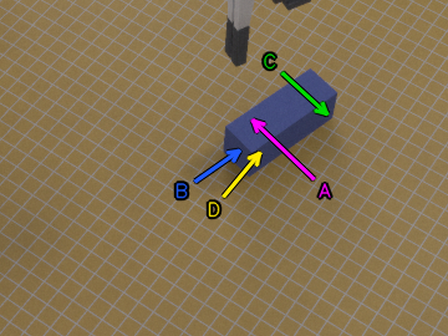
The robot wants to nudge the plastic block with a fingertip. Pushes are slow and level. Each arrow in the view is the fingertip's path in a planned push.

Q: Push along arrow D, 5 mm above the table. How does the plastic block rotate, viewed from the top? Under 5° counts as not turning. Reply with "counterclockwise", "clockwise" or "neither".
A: neither

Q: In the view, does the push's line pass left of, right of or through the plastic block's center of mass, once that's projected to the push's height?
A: Through it

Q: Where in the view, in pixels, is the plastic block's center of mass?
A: [280, 122]

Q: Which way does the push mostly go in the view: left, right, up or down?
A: up

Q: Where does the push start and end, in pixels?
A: From [224, 196] to [259, 153]
